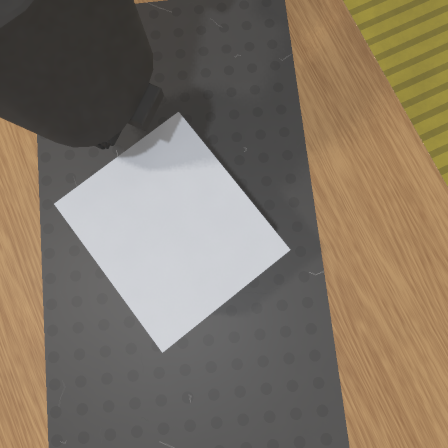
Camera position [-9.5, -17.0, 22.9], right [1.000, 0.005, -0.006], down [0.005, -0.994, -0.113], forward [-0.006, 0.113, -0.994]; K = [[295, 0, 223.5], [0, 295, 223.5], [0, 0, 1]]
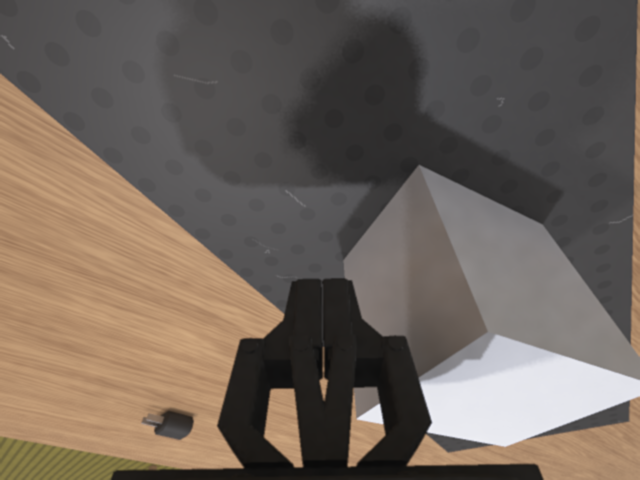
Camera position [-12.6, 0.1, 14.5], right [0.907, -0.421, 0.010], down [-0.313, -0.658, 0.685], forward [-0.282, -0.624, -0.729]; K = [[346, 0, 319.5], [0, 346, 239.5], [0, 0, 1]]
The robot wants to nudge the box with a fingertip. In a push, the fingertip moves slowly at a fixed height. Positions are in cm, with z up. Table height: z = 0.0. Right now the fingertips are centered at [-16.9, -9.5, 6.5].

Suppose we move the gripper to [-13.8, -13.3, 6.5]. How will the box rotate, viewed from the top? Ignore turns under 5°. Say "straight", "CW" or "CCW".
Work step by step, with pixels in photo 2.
The push goes from [322, 297] to [426, 329].
In photo 2, it goes mostly right.
The center of mass is at [462, 308]. Projected to the push's height, it's at [476, 344].
The push's line passes through the center of mass.
Pushing right, through the center of mass, slides it with almost no turn.
Answer: straight
